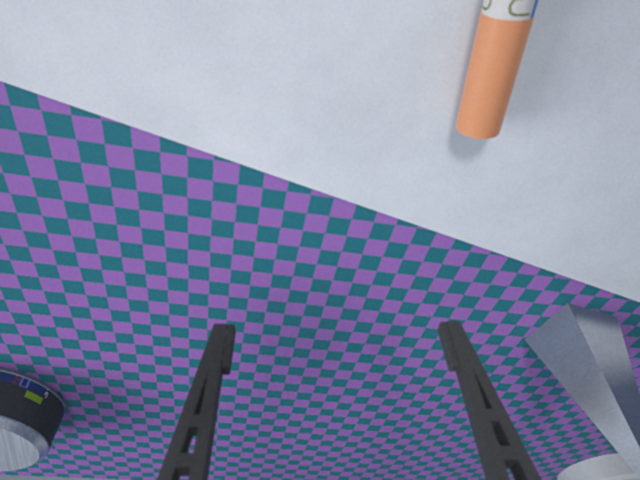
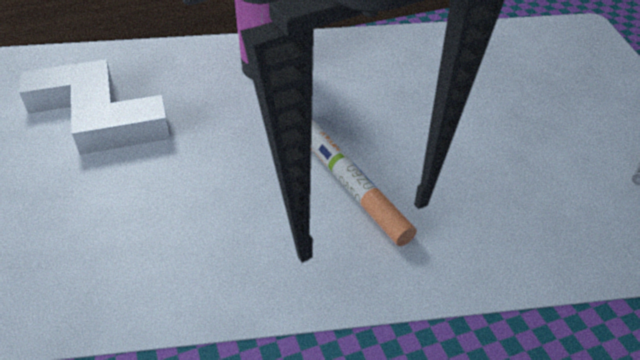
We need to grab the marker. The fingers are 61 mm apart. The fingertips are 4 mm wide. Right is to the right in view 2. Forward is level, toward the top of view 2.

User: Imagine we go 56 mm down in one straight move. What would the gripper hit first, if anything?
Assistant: Nothing
